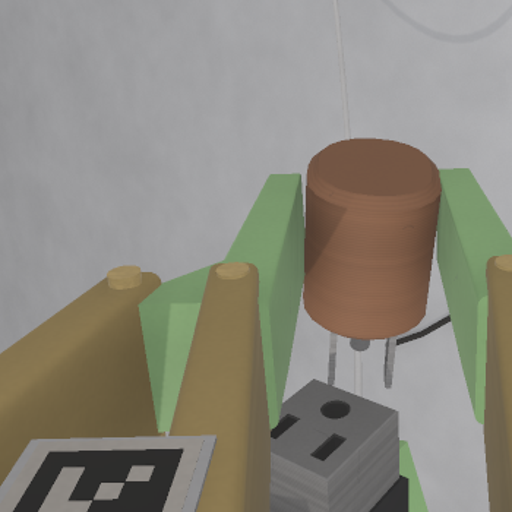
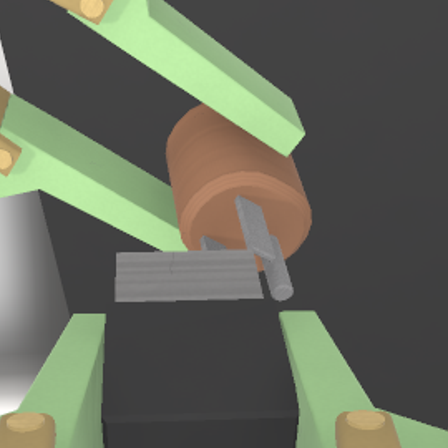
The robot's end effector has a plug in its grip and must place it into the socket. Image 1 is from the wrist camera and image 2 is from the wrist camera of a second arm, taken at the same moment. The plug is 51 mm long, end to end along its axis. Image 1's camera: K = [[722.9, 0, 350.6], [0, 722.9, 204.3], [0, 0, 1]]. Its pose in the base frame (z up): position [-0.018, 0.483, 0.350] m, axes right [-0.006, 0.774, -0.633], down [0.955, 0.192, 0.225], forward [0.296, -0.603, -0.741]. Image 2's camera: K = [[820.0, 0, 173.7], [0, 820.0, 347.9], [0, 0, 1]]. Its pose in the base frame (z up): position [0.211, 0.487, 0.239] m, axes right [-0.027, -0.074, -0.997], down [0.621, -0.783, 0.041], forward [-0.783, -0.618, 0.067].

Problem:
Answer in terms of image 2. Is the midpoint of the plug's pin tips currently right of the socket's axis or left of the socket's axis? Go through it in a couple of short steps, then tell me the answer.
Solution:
Tip at (261, 284), socket at (184, 300)
Gap along the axis ≈ 6.1 mm
Pushed straight in, it lands at (265, 301)
Its miss has a component of 80.1 px right
Scale that way ≈ 4.93 px/mm
Offset = 80.1 / 4.93 = 16.2 mm
So: Right

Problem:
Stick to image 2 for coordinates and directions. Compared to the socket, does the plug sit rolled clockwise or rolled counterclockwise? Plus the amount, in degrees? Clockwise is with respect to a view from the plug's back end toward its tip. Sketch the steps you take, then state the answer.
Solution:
Across its tip, its midline runs from (240, 305) to (283, 262)
Matched to the socket, that would run from (258, 308) to (264, 258)
So it's rolled about 34° counterclockwise
So: 34 degrees counterclockwise

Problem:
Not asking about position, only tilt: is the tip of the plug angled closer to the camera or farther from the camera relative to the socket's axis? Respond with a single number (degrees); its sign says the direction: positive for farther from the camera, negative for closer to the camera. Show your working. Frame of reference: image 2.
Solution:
Tip at (261, 284)
50 mm back along its center line: (225, 149)
If it were straight, that would be at (237, 176)
The difference has a component of 30.6 px closer to the camera
At about 3.61 px/mm, that's 30.6 / 3.61 = 8.5 mm
Its back end leans asin(8.5 / 50) = 10° that way, so its tip points farther from the camera
So: +10

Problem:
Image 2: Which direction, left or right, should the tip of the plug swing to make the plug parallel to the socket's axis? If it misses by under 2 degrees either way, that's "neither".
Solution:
Left

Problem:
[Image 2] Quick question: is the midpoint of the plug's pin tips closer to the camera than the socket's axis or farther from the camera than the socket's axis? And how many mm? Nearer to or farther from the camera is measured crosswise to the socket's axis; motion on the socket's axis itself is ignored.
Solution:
3.3 mm farther

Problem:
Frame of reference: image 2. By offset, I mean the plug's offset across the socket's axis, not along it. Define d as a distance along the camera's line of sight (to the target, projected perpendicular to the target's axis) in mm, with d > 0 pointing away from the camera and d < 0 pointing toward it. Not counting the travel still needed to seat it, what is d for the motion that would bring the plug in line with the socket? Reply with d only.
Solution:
-3.3

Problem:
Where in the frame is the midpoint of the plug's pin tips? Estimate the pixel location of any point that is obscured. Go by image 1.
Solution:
(359, 362)

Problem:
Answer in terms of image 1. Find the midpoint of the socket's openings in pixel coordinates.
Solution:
(319, 423)

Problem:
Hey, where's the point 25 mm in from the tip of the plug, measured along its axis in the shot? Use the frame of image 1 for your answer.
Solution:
(366, 273)

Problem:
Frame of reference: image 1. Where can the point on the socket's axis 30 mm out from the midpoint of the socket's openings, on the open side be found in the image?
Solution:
(311, 300)

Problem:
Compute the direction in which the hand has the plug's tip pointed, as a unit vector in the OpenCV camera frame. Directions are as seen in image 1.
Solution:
[-0.05, 0.87, 0.48]

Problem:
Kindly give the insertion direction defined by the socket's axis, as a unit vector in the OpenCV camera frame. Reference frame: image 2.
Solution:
[0.04, 0.62, -0.79]

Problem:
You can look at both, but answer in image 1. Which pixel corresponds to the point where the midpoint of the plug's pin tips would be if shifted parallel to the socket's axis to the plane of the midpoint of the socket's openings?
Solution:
(360, 385)

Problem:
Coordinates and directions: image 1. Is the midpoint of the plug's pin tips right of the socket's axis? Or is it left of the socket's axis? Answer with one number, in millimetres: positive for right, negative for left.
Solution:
+9.7

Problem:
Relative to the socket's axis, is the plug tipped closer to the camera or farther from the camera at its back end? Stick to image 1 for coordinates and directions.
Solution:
Closer

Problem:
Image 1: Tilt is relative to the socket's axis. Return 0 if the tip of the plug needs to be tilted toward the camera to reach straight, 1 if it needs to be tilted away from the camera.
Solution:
0
